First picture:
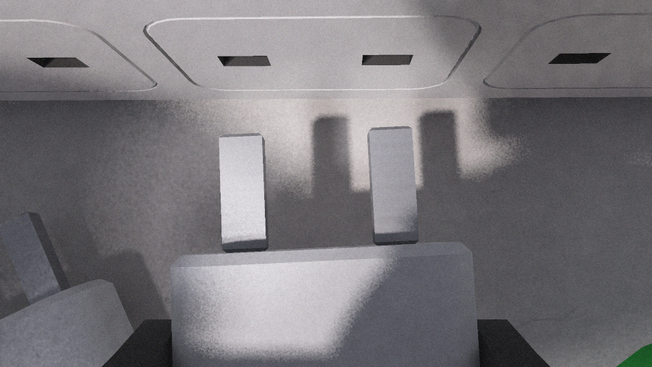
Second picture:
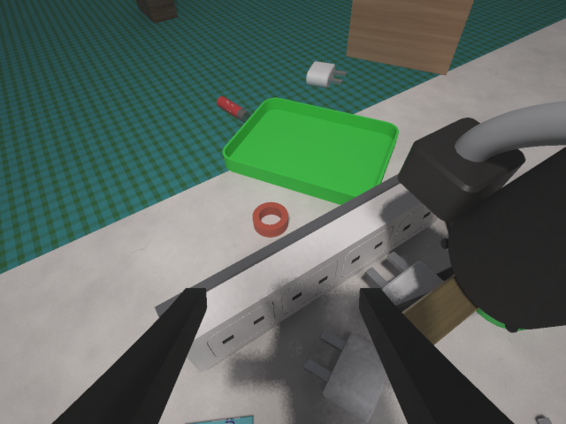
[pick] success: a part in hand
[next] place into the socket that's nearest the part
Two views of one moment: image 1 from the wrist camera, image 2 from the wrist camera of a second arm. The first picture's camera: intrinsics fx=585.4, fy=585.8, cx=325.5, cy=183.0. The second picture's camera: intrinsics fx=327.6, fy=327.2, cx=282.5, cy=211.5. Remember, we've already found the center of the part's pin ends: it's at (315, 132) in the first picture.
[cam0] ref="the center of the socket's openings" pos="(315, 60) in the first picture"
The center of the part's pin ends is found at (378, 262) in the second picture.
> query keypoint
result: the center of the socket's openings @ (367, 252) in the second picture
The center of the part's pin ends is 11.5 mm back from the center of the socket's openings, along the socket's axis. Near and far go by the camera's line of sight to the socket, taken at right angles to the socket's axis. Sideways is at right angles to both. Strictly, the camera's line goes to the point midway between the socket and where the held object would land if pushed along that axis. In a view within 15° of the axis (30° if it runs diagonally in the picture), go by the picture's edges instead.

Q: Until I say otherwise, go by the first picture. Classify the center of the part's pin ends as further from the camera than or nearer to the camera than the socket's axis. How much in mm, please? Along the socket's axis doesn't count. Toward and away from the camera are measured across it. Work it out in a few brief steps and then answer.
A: The first picture: tip at (315, 132), socket at (315, 60)
The second picture: tip at (378, 262), socket at (367, 252)
Let g be the gap along the axis, d the offset away from the first picture's camera, and s the offset to the right in the first picture
s ≈ 0.0 mm
In the first picture it looks 10.5 mm out along the axis: 0.96 g + 0.3 d = 10.5
In the second picture it looks 1.0 mm across the axis (right is positive): -0.53 d + 0.85 s = 1.0
Solving: g = 11.5 mm, d = -1.9 mm
Final answer: 1.9 mm nearer

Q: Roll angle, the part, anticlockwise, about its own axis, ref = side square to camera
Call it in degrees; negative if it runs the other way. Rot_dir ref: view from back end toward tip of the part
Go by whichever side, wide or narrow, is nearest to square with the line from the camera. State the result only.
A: +1

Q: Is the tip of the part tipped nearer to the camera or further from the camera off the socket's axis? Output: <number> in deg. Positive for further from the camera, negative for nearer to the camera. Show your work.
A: Tip at (315, 132)
30 mm back along its center line: (325, 336)
If it were straight, that would be at (315, 336)
The difference has a component of 0.1 px nearer to the camera
At about 1.15 px/mm, that's 0.1 / 1.15 = 0.1 mm
Its back end leans asin(0.1 / 30) = 0° that way
Final answer: 0

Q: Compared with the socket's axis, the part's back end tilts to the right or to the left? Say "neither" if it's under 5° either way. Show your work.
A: Tip at (315, 132)
30 mm back along its center line: (325, 336)
If it were straight, that would be at (315, 336)
The difference has a component of 10.1 px to the right
At about 6.9 px/mm, that's 10.1 / 6.9 = 1.5 mm
Its back end leans asin(1.5 / 30) = 3° that way, so its tip points to the left
Final answer: neither

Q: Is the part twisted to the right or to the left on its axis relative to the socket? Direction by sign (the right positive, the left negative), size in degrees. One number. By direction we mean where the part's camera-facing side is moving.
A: +2
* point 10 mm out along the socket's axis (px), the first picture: (315, 124)
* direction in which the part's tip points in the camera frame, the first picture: [-0.05, -0.99, 0.10]
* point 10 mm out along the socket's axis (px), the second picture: (376, 262)
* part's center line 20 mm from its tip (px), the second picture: (400, 282)
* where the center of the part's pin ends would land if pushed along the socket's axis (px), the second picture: (367, 250)
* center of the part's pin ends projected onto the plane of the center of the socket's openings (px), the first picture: (315, 56)

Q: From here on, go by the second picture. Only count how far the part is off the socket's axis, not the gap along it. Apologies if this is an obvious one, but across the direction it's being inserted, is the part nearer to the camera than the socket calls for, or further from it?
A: nearer

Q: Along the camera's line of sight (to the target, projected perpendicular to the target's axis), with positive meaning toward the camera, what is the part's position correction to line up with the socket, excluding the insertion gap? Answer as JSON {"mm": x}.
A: {"mm": -1.6}
